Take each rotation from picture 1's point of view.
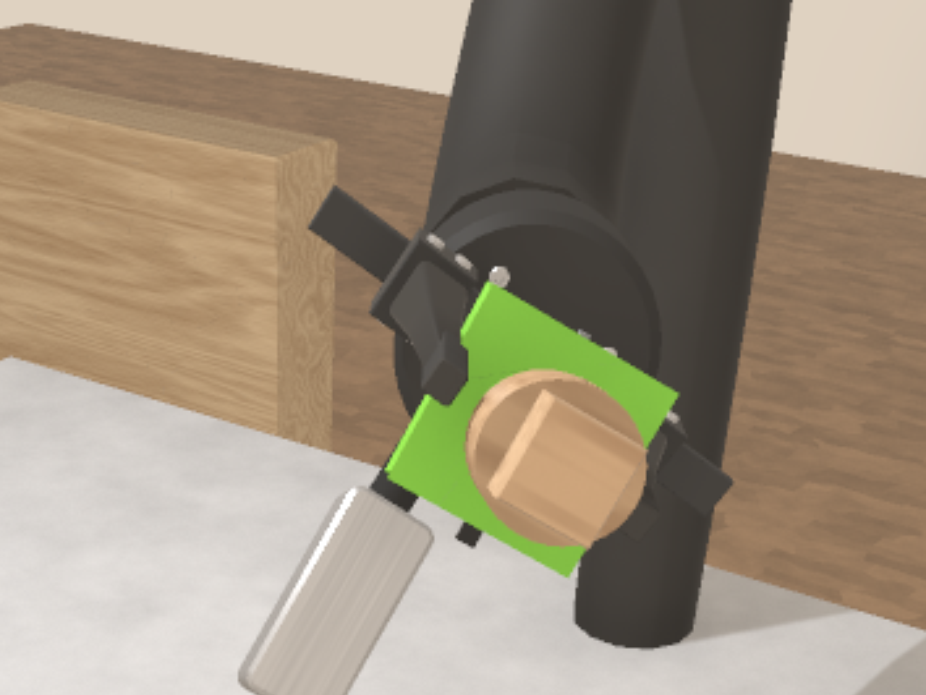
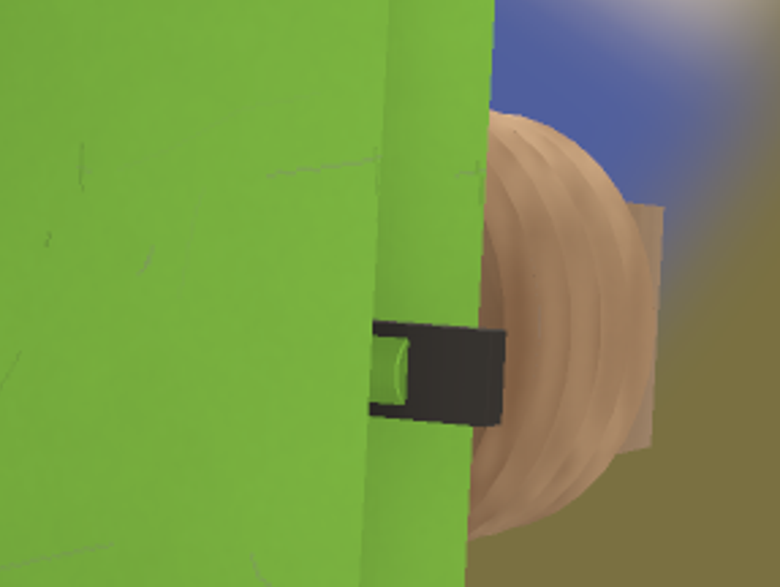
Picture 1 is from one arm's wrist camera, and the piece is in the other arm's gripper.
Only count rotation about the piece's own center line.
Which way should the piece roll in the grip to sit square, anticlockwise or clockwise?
Clockwise
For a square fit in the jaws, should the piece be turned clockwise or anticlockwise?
Clockwise
